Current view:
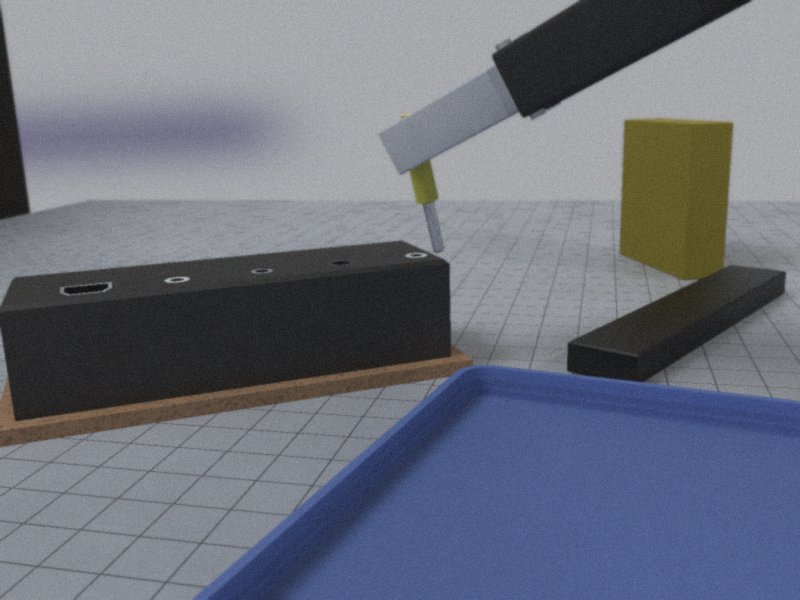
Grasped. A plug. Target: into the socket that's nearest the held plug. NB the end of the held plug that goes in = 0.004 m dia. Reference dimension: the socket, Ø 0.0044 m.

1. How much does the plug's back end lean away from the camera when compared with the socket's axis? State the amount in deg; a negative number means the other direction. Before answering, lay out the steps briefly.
If it were straight, the plug would be seen about 79° from end-on
It's seen about 76° from end-on
Its back end leans 79 - 76 = 3° closer to the camera, so its leading end points farther from the camera
Final answer: -3
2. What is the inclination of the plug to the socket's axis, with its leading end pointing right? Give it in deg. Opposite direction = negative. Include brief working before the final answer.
Leading end at (439, 251)
30 mm back along its center line: (419, 165)
If it were straight, that would be at (437, 162)
The difference has a component of 17.8 px left
At about 3.02 px/mm, that's 17.8 / 3.02 = 5.9 mm
Its back end leans asin(5.9 / 30) = 11° that way, so its leading end points right
Final answer: 11
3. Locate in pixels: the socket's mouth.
(416, 255)
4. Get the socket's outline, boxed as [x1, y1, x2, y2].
[409, 254, 422, 256]
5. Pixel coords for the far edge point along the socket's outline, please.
(416, 254)
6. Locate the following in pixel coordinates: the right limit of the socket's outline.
(422, 255)
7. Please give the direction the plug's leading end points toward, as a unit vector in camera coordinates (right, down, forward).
[0.23, 0.93, 0.29]
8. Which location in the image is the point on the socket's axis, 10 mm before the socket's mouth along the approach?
(415, 226)
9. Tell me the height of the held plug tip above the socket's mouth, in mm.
2.0 mm
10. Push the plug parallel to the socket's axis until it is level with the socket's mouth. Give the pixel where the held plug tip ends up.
(439, 257)
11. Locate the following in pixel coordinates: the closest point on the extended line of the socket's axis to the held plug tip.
(416, 249)
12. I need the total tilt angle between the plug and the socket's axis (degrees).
12°
